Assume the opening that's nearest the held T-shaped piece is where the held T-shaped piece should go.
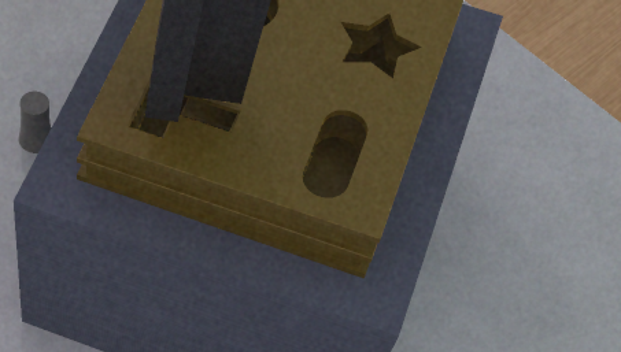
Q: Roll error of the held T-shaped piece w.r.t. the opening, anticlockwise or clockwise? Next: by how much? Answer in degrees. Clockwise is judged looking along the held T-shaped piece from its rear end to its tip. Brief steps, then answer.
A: Across its tip, its midline runs from (152, 81) to (239, 94)
Matched to the opening, that would run from (155, 72) to (236, 102)
So it's rolled about 14° anticlockwise
=> 14° anticlockwise

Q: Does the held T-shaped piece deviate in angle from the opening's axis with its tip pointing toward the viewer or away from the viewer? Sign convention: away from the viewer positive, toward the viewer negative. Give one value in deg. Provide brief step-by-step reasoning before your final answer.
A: Tip at (196, 87)
30 mm back along its center line: (206, 39)
If it were straight, that would be at (203, 36)
The difference has a component of 2.2 px toward the viewer
At about 2.04 px/mm, that's 2.2 / 2.04 = 1.1 mm
Its rear end leans asin(1.1 / 30) = 2° that way, so its tip points away from the viewer
=> 2

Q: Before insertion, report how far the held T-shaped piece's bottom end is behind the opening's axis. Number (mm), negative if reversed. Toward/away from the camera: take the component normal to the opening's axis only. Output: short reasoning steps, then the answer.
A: Tip at (196, 87), opening at (190, 105)
Gap along the axis ≈ 9.0 mm
Pushed straight in, it lands at (193, 102)
Its miss has a component of 3.5 px away from the viewer
Scale that way ≈ 1.96 px/mm
Offset = 3.5 / 1.96 = 1.8 mm
=> 1.8

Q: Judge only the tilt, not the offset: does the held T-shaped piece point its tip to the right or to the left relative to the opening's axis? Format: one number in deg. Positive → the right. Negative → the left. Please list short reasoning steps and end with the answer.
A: Tip at (196, 87)
30 mm back along its center line: (206, 39)
If it were straight, that would be at (203, 36)
The difference has a component of 3.9 px to the right
At about 2.65 px/mm, that's 3.9 / 2.65 = 1.5 mm
Its rear end leans asin(1.5 / 30) = 3° that way, so its tip points to the left
=> -3
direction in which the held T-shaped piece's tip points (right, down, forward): [-0.06, 0.43, 0.90]
